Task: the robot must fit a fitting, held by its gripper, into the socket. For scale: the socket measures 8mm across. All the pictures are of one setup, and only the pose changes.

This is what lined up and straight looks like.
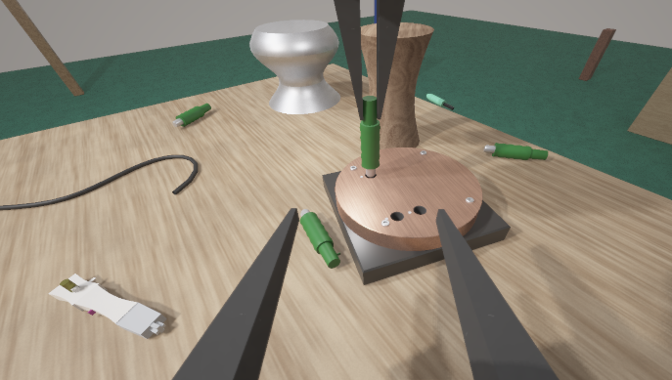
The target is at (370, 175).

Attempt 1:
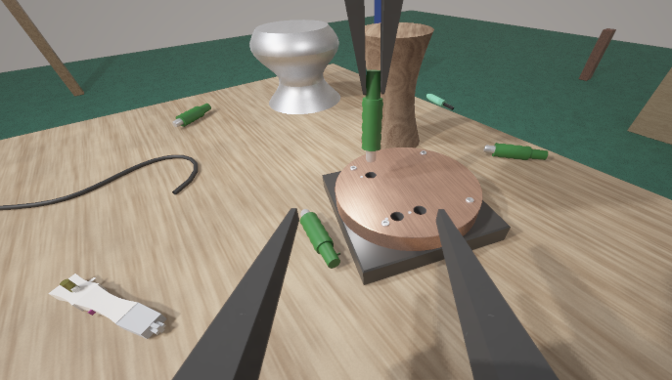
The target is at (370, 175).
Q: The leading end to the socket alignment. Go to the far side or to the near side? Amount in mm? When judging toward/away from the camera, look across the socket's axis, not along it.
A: far side, 3.2 mm
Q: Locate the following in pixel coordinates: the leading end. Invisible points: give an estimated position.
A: (370, 160)
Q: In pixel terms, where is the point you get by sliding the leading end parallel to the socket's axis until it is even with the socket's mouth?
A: (371, 177)

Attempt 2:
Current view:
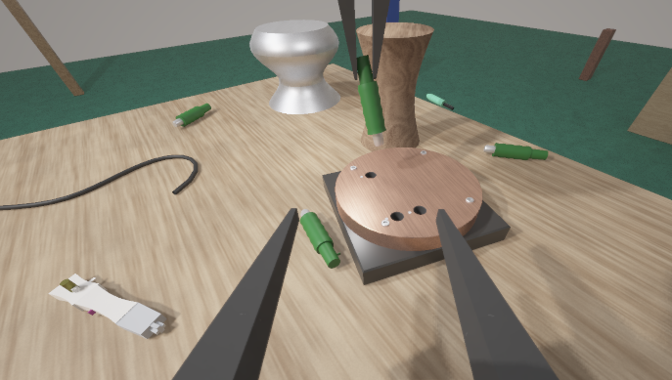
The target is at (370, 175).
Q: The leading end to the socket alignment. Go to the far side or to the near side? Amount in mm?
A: near side, 8.2 mm
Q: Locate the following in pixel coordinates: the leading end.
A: (379, 145)
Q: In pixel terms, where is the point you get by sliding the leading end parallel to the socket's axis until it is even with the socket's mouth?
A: (379, 168)

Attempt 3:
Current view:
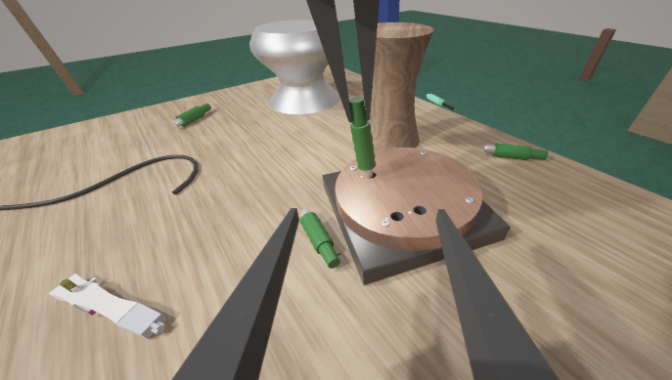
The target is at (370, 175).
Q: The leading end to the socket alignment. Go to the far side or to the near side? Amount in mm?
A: far side, 1.7 mm
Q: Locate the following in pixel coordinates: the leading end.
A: (368, 175)
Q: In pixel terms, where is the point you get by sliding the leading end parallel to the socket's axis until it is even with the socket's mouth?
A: (368, 176)

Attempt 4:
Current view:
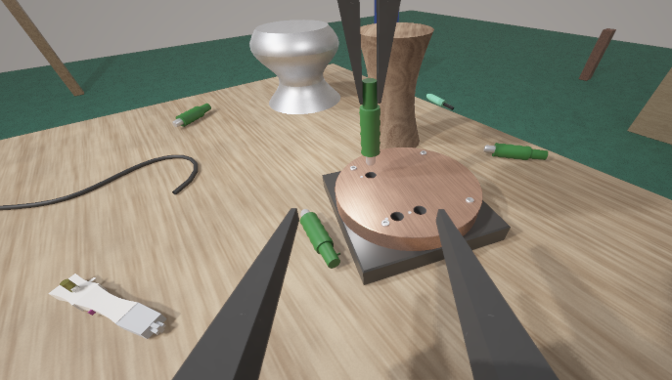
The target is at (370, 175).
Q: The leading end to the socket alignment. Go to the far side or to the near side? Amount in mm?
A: near side, 0.2 mm
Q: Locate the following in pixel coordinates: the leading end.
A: (370, 163)
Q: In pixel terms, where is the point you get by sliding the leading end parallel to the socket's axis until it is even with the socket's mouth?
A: (370, 174)

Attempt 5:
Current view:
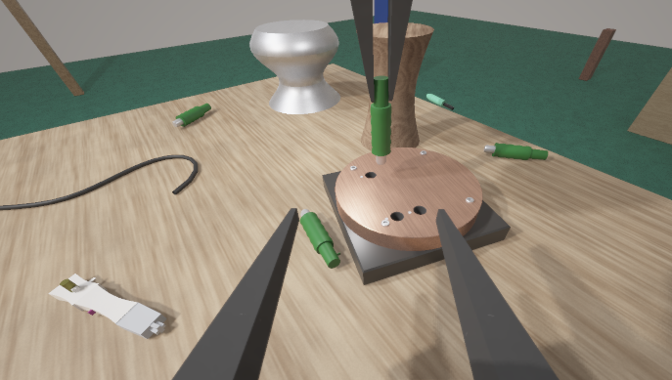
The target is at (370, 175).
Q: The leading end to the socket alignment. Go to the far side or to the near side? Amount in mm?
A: far side, 1.4 mm
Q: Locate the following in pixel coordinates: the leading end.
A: (381, 163)
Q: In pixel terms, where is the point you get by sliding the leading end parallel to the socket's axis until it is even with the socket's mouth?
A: (381, 176)

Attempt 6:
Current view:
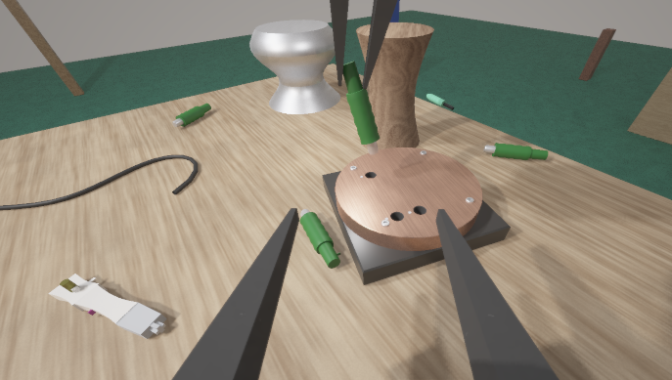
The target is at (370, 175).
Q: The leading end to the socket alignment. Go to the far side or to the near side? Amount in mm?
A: far side, 3.0 mm
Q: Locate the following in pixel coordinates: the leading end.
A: (374, 153)
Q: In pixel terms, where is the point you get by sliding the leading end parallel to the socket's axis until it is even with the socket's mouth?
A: (374, 177)

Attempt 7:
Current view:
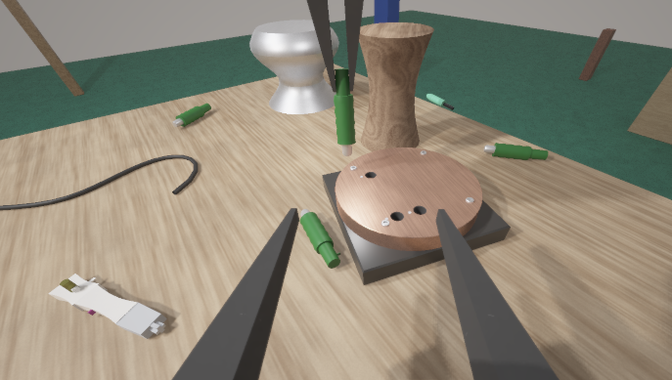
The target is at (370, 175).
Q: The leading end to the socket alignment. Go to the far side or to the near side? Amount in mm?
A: near side, 9.8 mm
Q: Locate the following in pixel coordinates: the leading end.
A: (347, 154)
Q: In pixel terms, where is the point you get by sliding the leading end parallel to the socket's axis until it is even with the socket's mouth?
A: (348, 168)
